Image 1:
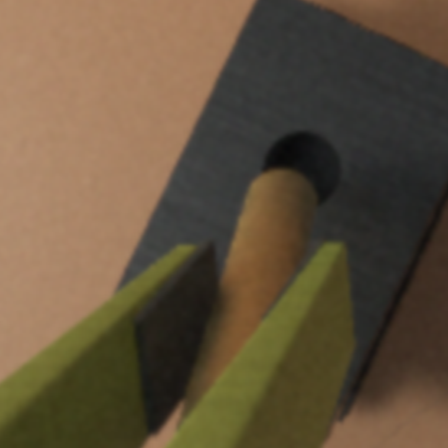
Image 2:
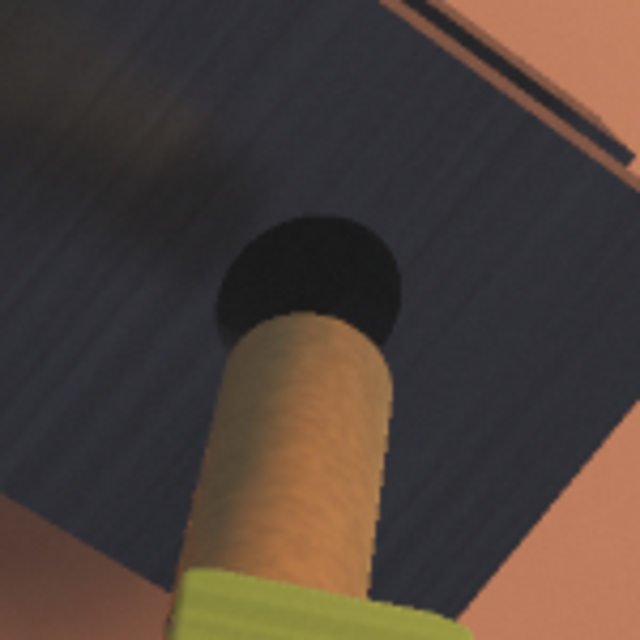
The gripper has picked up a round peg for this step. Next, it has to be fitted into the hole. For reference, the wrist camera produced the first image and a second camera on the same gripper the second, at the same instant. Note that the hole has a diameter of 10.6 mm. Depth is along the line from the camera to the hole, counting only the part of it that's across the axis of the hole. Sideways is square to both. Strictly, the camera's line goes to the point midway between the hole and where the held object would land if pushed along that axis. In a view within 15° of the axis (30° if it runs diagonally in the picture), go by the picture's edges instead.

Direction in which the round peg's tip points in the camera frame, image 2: [0.09, -0.35, 0.93]
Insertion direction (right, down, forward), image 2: [-0.27, -0.32, 0.91]
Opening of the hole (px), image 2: [309, 303]
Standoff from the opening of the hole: 11.1 mm
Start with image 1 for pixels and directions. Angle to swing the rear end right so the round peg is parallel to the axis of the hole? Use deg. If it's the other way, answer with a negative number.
-7
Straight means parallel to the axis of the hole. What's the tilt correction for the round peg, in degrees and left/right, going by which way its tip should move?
7° right
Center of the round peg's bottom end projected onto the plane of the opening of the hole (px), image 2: [250, 294]
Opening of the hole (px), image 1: [301, 170]
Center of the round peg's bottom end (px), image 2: [307, 389]
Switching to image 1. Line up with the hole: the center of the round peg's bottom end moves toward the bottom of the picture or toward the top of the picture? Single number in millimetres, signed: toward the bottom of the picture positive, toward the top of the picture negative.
-3.5
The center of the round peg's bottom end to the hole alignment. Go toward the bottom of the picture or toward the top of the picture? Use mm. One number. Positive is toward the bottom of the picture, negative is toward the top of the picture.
-3.5
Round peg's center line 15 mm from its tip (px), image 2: [278, 551]
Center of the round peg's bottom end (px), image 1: [282, 201]
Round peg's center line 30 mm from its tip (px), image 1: [254, 314]
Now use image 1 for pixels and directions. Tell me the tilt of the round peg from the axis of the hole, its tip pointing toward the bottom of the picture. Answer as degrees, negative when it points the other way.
-20
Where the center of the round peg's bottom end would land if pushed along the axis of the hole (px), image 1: [300, 196]
